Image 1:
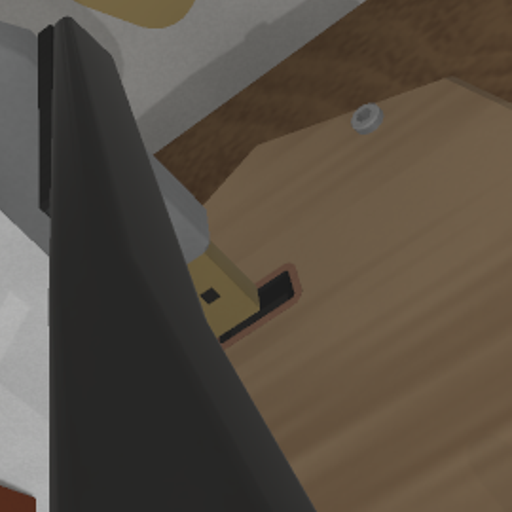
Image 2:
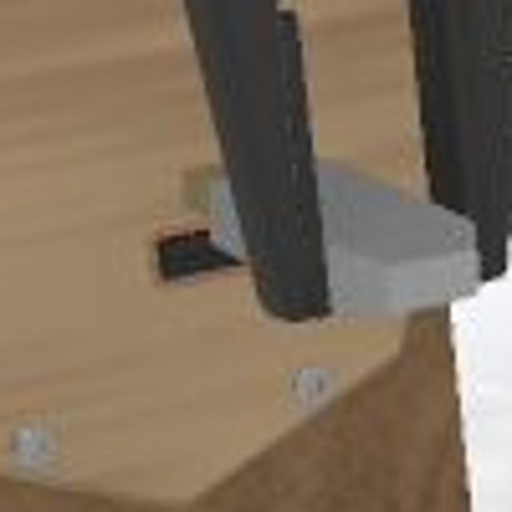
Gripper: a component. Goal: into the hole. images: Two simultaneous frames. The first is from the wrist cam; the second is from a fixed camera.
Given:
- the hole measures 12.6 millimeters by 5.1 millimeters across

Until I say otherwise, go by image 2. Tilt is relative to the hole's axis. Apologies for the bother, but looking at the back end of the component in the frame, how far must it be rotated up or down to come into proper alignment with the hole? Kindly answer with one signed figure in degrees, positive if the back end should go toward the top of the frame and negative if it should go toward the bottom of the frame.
+5°
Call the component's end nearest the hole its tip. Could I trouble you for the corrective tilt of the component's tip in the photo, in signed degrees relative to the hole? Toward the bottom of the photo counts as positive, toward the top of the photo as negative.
+5°
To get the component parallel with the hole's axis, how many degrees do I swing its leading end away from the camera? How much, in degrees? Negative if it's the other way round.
+2
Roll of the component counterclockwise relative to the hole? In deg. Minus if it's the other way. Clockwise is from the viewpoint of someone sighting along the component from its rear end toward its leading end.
0
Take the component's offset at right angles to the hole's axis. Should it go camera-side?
No.
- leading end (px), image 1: (221, 323)
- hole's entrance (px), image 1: (254, 307)
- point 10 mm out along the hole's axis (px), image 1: (207, 265)
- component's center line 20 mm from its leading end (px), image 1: (116, 220)
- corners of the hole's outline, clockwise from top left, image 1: (214, 317), (288, 268), (295, 296), (220, 345)
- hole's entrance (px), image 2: (206, 250)
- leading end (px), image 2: (229, 179)
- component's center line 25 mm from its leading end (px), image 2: (323, 226)
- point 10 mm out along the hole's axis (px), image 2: (240, 262)
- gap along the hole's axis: 9.3 mm
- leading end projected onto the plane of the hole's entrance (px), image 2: (197, 170)
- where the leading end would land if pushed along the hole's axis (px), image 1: (266, 363)
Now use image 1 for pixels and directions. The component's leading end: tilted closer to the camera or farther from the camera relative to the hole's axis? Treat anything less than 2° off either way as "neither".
closer
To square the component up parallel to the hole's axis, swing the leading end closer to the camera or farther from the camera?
farther
